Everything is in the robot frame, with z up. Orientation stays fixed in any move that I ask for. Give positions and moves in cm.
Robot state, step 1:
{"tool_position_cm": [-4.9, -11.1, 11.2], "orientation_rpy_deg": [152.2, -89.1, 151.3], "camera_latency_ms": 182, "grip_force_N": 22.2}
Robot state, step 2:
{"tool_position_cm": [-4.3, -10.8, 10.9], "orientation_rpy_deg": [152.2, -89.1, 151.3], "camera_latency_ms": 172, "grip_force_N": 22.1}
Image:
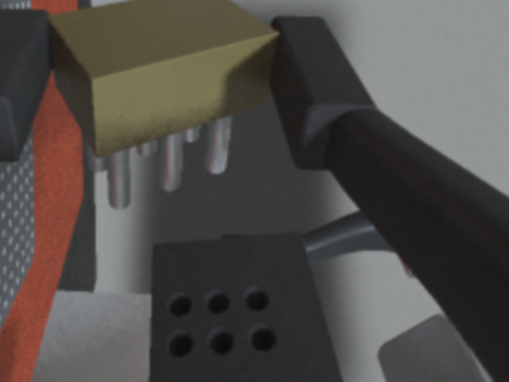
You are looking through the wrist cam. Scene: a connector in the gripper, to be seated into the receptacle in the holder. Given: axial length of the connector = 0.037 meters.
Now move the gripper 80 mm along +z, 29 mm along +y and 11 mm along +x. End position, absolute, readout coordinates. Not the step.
[-3.2, -7.9, 18.9]

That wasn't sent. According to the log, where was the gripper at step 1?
[-4.9, -11.1, 11.2]
